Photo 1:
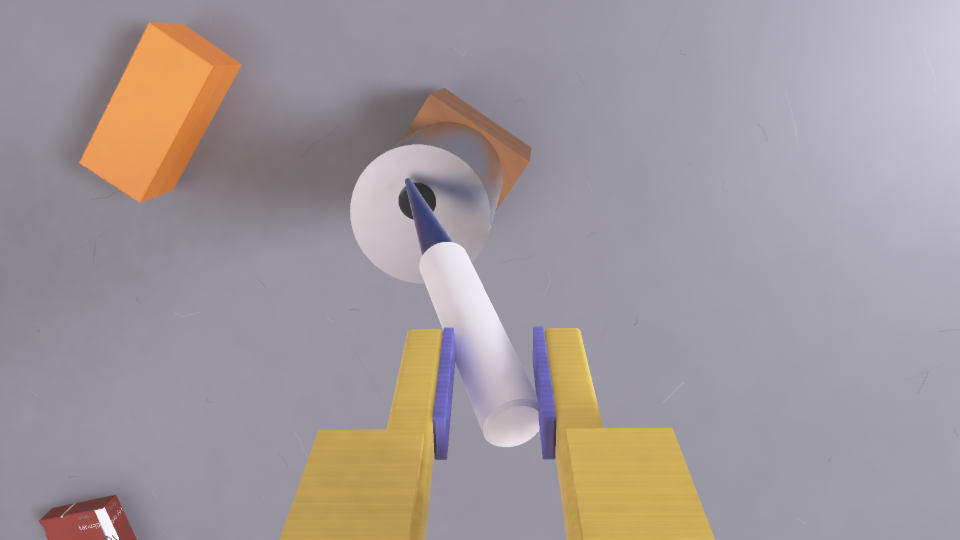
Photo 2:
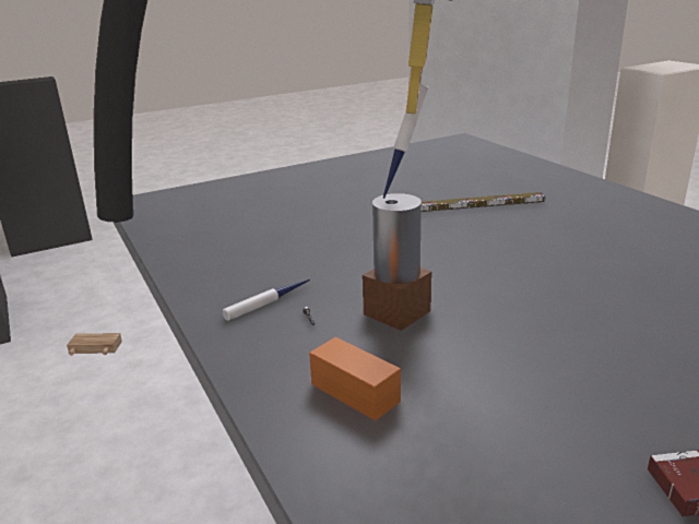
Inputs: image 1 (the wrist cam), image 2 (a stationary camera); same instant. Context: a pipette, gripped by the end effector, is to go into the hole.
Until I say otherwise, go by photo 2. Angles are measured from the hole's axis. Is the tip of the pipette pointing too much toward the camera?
Yes
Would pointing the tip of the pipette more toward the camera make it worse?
Yes
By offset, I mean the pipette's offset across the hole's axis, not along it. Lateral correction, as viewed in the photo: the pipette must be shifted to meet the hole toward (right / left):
Right
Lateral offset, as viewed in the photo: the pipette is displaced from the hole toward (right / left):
Left
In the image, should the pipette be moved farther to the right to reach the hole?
Yes
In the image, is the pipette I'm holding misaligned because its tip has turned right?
No
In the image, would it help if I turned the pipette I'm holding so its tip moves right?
Yes
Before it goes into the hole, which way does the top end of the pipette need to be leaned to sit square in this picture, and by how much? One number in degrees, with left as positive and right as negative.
19.4°
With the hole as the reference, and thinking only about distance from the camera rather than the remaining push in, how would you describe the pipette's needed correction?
Further from the camera
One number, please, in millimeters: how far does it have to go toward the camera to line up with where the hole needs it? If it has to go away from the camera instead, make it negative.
-1 mm
